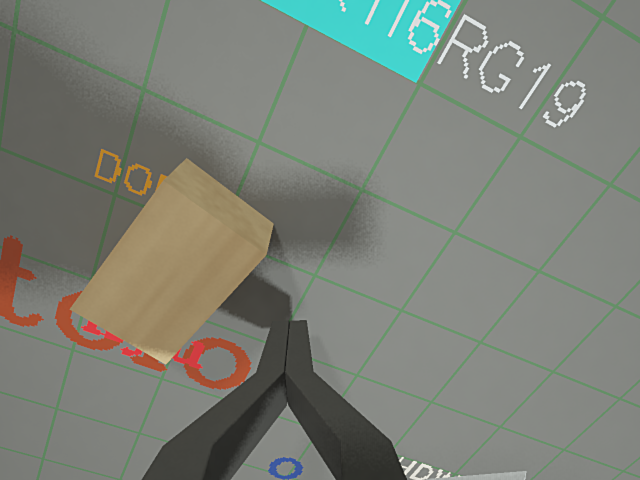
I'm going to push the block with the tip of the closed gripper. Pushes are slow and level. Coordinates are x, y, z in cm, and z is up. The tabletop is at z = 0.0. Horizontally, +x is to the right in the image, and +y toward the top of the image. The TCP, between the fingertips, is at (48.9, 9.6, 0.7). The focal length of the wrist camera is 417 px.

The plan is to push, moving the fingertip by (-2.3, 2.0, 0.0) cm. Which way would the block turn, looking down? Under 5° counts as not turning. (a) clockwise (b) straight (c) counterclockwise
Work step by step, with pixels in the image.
The push goes from (290, 336) to (200, 277).
In the image, it goes mostly left.
The center of mass is at (175, 264).
The push's line passes through the center of mass.
Pushing left, through the center of mass, slides it with almost no turn.
Answer: b

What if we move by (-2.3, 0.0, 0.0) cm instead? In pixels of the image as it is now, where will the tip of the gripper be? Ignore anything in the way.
(207, 337)

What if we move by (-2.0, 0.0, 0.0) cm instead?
(218, 337)
